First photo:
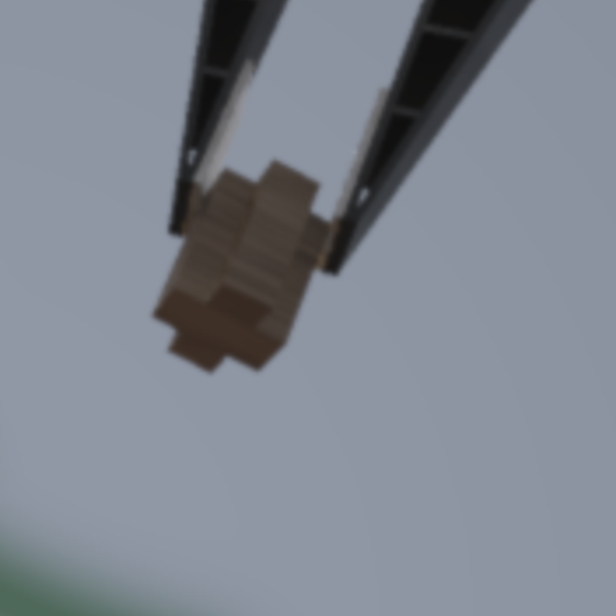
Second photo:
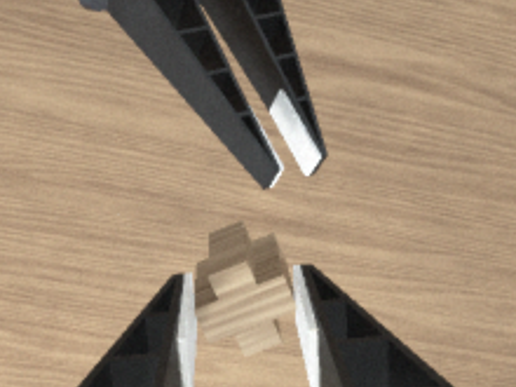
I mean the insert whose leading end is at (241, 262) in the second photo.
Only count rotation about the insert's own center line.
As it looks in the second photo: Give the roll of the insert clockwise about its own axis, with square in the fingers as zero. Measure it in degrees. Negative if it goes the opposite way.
-18
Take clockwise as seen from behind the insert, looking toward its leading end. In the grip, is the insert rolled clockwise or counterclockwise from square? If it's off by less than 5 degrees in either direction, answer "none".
counterclockwise
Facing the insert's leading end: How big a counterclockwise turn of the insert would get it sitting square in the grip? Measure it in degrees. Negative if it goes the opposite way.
18
